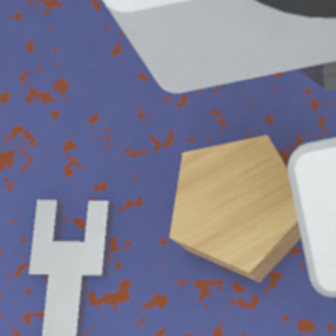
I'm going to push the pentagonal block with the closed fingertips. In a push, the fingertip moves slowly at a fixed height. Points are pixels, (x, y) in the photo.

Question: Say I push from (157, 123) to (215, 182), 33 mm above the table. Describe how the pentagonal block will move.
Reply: It slides along with almost no turn.
